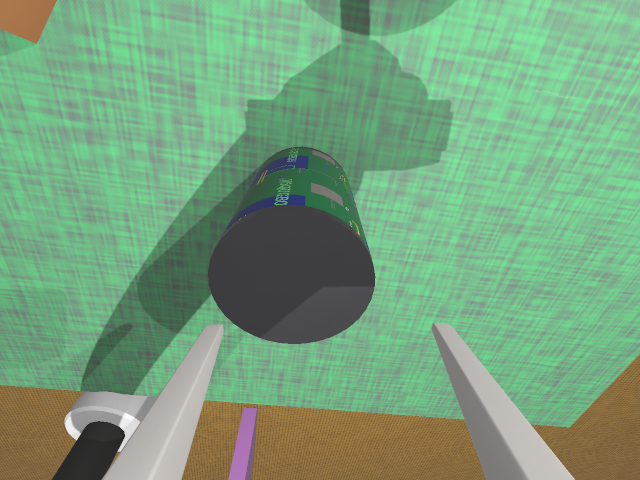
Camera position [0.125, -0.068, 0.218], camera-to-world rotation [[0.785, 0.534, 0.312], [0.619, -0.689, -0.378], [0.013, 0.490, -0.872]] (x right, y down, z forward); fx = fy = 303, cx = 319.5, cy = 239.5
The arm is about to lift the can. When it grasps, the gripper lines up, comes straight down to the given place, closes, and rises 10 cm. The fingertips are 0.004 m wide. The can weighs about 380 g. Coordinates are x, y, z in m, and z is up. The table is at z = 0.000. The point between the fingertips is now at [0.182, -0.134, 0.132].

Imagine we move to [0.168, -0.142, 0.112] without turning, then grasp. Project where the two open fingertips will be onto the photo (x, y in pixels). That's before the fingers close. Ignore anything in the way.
[197, 290] and [381, 289]

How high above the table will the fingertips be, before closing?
0.112 m

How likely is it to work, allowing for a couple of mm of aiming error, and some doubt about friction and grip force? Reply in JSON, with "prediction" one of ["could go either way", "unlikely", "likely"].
{"prediction": "unlikely"}

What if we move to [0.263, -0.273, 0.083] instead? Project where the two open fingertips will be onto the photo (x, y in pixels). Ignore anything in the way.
[242, 429] and [345, 428]

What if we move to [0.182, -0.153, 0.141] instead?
[192, 373] and [402, 371]

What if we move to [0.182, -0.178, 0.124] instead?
[180, 370] and [354, 368]

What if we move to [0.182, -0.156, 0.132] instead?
[196, 358] and [392, 357]
